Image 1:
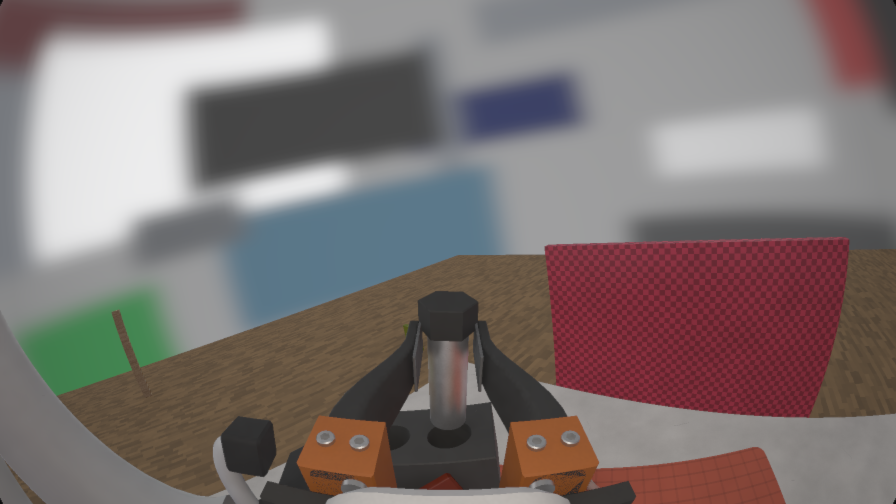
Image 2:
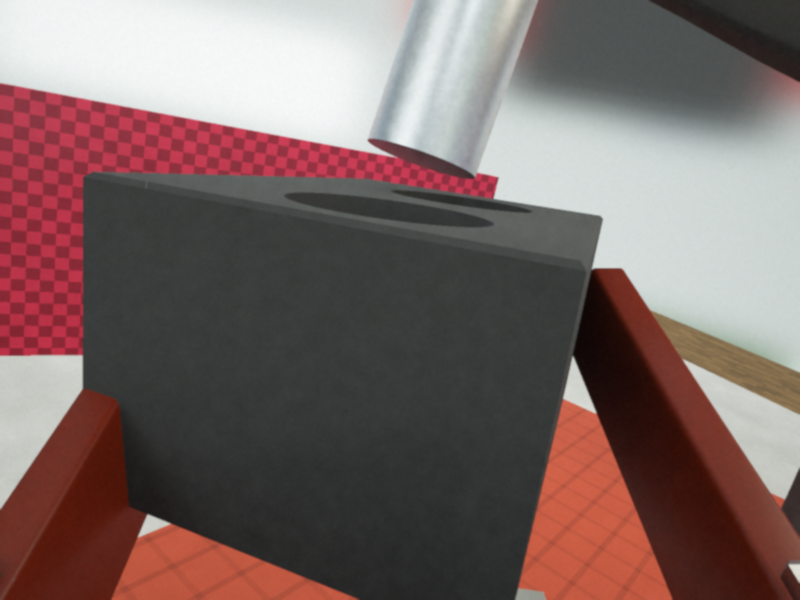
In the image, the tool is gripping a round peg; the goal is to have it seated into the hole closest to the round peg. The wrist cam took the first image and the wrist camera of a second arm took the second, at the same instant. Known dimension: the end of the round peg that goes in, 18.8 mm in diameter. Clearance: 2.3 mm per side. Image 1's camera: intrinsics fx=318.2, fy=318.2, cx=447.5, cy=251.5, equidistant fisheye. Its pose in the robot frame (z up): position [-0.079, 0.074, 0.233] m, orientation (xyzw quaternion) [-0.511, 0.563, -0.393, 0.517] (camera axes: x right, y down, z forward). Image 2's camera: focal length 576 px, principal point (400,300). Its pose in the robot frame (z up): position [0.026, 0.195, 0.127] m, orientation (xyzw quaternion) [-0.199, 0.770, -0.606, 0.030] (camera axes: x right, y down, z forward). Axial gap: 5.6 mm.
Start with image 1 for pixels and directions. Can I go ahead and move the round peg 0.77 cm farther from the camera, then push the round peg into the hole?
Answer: Not yet. That move goes the wrong way. Swing the round peg's rear end 9 degrees left and 10 degrees farther from the camera, pivoting on its tip. Shift the round peg 0.77 cm closer to the camera. Then guide it straight in.
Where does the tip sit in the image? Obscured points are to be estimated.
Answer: (448,417)
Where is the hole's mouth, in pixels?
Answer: (449,434)
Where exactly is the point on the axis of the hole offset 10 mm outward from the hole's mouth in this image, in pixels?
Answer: (445,419)
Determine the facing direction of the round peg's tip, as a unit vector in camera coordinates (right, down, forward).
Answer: [0.00, 0.97, 0.25]
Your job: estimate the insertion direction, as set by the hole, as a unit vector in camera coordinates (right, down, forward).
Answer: [0.17, 0.98, 0.09]
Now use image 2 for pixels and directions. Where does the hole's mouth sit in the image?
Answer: (461,200)
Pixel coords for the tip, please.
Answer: (421,159)
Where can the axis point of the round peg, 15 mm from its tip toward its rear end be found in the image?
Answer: (451,70)
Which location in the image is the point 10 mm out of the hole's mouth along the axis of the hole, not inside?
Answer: (471,137)
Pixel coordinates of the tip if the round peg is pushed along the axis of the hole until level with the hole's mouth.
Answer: (416,193)
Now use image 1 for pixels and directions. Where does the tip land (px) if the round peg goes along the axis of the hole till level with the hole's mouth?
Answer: (449,425)
